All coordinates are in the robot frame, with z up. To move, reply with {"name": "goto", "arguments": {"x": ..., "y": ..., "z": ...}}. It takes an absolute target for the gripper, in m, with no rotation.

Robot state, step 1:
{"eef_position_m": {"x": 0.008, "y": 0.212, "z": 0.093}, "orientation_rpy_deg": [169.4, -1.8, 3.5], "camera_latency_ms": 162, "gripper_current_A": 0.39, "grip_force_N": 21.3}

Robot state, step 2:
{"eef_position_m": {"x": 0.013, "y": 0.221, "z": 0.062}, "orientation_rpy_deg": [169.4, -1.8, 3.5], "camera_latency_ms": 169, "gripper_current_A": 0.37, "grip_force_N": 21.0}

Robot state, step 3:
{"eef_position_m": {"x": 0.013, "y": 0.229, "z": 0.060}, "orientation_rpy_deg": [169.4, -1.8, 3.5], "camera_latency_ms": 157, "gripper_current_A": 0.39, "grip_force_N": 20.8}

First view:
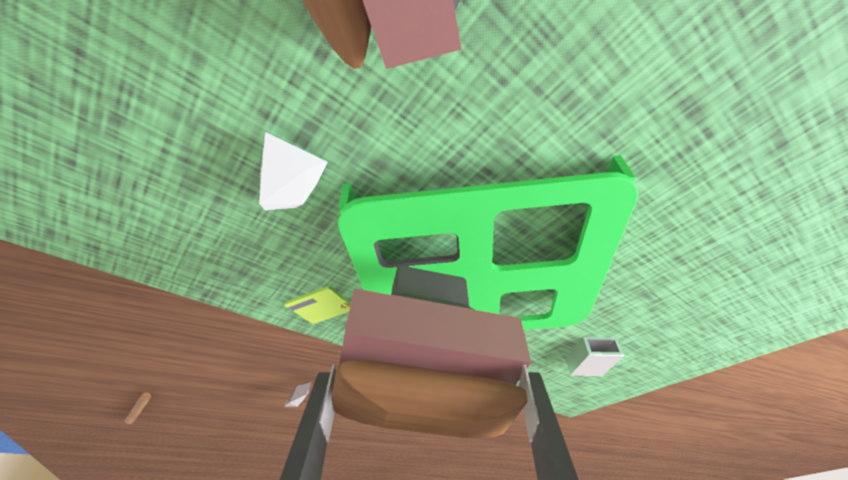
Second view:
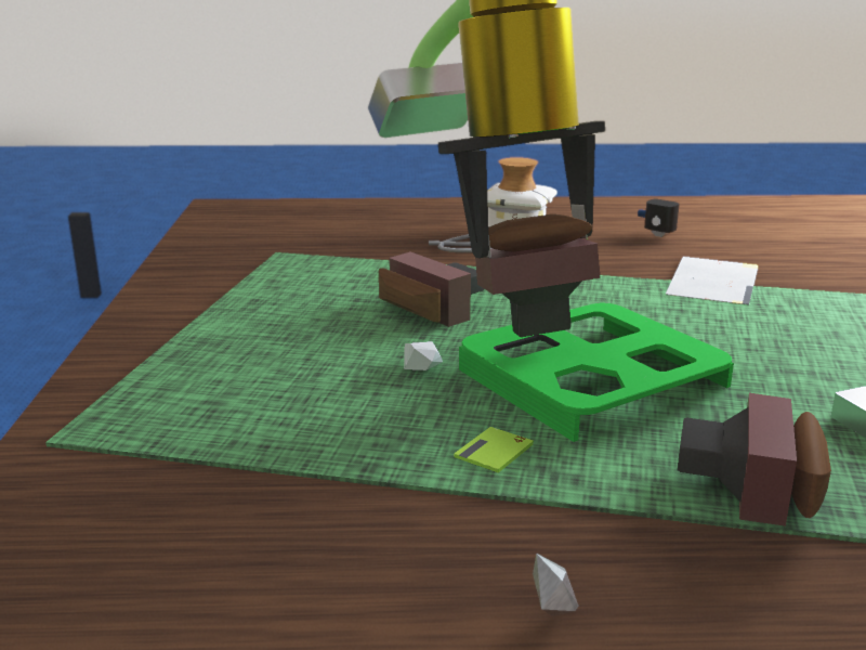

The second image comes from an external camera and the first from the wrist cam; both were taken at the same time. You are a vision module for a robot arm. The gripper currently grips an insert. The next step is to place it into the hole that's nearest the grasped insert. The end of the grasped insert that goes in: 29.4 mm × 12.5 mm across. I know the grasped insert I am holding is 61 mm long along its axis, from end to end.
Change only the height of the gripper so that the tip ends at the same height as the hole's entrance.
{"name": "goto", "arguments": {"x": 0.013, "y": 0.229, "z": 0.049}}
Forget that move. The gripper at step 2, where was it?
{"x": 0.013, "y": 0.221, "z": 0.062}
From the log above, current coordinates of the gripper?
{"x": 0.013, "y": 0.229, "z": 0.060}
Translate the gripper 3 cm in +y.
{"name": "goto", "arguments": {"x": 0.013, "y": 0.259, "z": 0.060}}
